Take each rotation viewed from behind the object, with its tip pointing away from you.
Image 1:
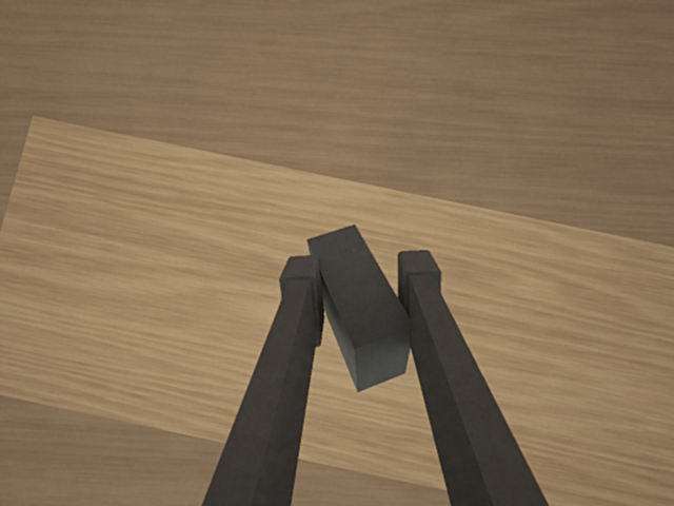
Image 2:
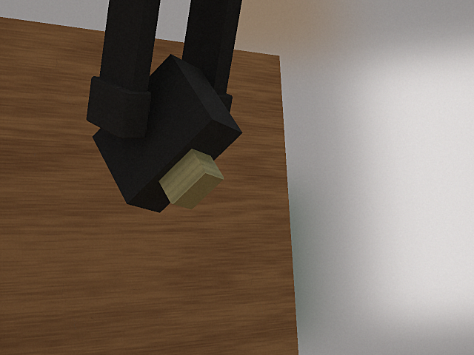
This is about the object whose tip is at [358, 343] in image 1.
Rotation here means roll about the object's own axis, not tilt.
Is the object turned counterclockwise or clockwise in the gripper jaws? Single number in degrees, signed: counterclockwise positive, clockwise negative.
+20
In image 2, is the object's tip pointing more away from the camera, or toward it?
toward
